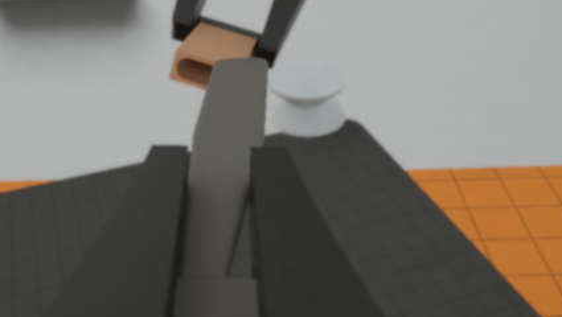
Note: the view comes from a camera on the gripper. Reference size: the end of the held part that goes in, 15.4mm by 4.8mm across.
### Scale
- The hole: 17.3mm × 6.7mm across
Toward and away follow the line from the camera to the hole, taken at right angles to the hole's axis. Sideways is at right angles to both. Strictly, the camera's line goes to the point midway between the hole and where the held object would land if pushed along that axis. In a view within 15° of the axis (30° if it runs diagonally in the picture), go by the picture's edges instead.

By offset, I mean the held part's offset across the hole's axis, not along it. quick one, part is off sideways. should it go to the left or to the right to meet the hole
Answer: to the left

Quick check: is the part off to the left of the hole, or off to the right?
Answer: It's off to the right.

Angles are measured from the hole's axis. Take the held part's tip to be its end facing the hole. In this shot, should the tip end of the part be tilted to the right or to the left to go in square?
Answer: It should be tilted to the right.

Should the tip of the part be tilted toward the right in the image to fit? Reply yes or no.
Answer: yes

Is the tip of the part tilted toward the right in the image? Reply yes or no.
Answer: no

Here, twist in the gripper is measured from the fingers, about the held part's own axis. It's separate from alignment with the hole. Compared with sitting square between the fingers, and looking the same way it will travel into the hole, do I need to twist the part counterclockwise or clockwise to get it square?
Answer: clockwise

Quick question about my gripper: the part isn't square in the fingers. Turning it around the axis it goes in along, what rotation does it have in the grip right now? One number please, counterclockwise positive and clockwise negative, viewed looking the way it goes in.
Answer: 4°

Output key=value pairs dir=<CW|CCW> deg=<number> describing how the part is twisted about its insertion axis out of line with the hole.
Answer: dir=CCW deg=18

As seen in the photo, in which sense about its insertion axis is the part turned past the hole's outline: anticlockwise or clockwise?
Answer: anticlockwise

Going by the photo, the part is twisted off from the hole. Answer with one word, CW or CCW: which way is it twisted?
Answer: CCW

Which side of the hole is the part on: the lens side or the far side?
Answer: the lens side
